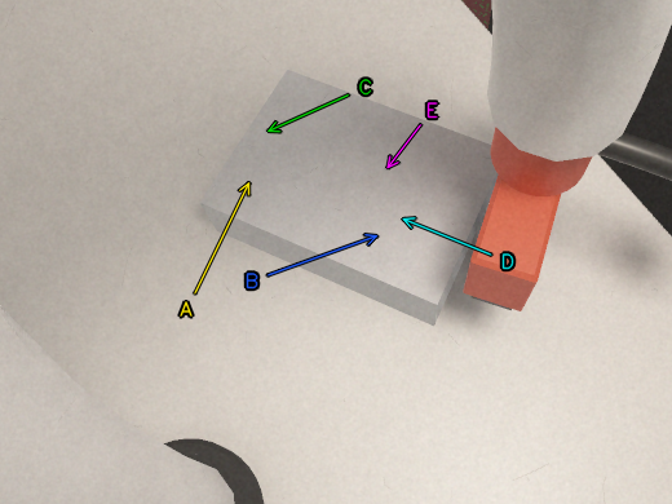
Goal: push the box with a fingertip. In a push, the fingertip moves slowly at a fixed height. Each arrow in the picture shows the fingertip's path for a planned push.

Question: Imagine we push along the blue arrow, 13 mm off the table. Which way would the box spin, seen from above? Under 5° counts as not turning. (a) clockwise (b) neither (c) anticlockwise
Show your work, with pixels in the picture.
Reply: The push goes from [267, 275] to [376, 236].
In the picture, it goes mostly right.
The center of mass is at [357, 192]. Projected to the push's height, it's at [358, 198].
The push's line passes below the center of mass.
Pushing right, below the center of mass, turns it counterclockwise.
Answer: c
